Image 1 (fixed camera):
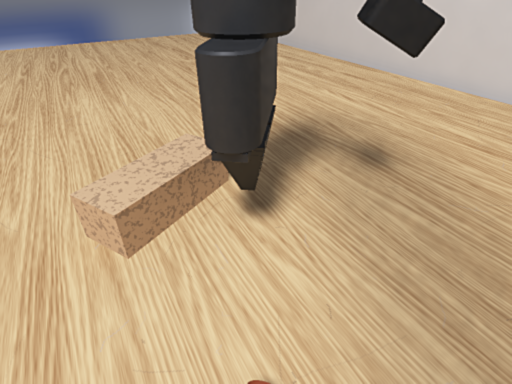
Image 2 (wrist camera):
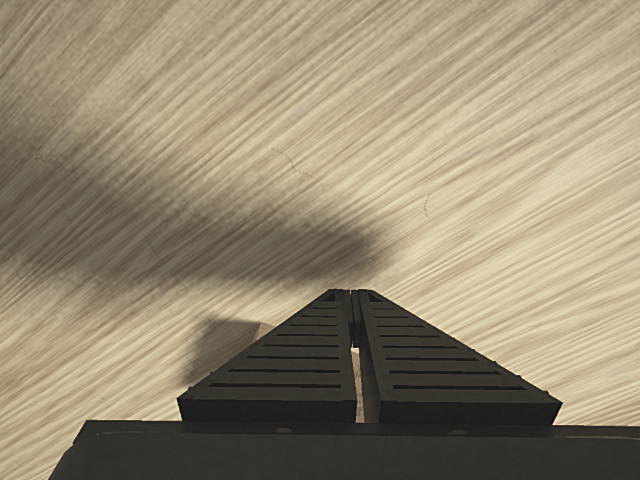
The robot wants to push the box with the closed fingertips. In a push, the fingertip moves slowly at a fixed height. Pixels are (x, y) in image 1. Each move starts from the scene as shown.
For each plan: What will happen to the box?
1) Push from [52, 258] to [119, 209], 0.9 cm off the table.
It slides, and turns clockwise by about 15° (seen from above).
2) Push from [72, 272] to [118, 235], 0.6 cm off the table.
It slides along with almost no turn.
